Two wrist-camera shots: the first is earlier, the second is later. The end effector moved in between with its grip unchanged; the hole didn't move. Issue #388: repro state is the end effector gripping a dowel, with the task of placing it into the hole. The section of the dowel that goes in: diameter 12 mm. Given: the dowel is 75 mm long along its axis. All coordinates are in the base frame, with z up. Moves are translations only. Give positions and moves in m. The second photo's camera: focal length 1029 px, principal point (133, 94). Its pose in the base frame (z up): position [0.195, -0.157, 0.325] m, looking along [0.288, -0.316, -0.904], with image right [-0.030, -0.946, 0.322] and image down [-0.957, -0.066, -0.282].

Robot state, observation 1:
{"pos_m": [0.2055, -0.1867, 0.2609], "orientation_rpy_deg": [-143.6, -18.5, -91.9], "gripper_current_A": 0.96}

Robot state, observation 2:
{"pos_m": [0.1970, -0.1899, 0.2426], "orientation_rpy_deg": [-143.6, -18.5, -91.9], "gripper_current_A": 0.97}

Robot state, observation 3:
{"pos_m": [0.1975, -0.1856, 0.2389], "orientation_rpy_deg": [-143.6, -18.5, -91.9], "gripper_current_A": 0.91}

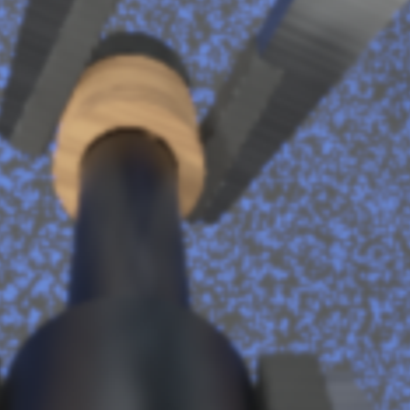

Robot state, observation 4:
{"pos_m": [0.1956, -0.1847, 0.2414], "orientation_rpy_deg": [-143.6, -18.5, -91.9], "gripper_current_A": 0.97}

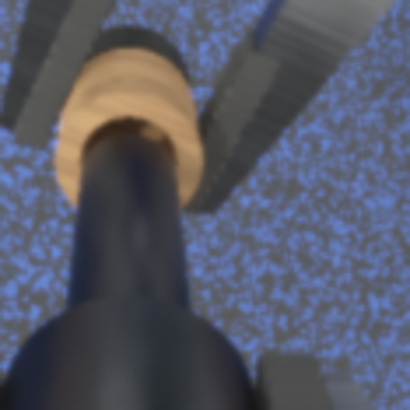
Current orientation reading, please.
[-143.6, -18.5, -91.9]

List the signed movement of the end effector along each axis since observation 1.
[-0.0099, 0.0020, -0.0195]

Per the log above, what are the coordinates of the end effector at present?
[0.1956, -0.1847, 0.2414]
